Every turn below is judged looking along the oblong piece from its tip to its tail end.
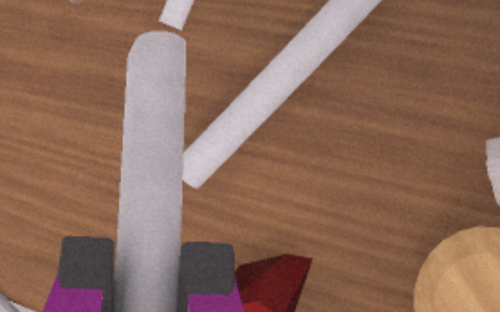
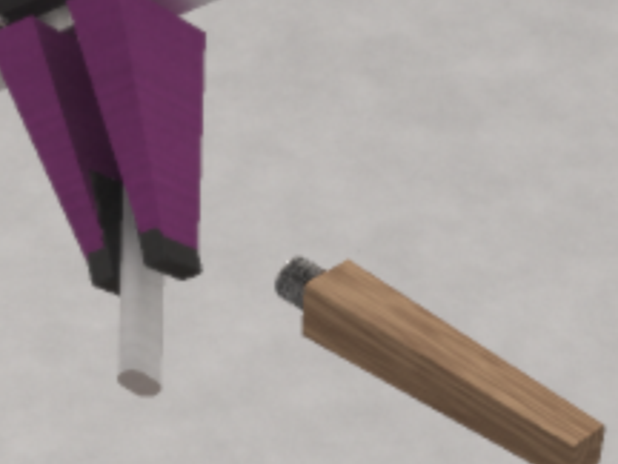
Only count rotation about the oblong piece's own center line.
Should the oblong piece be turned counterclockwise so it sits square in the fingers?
no
